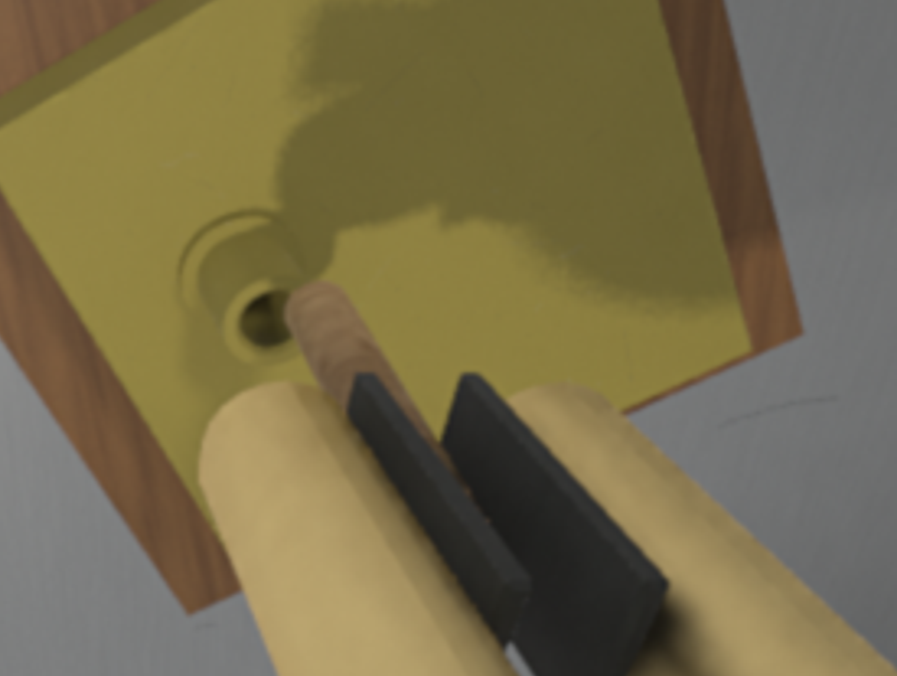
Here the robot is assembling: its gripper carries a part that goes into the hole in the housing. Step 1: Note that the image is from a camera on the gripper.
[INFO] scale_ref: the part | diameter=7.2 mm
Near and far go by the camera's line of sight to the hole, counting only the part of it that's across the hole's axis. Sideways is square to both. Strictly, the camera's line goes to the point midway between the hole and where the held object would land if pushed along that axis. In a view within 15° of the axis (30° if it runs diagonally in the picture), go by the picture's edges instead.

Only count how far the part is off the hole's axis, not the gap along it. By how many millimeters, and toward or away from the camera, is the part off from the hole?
2.3 mm toward the camera.
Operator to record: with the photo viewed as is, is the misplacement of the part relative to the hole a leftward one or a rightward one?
Rightward
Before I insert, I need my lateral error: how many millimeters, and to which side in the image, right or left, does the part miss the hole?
4.8 mm, right
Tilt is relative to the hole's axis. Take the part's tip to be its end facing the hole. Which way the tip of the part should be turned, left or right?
It should be turned to the left.
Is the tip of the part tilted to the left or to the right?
The tip is tilted to the right.
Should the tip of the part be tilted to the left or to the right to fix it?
The tip should be tilted to the left.
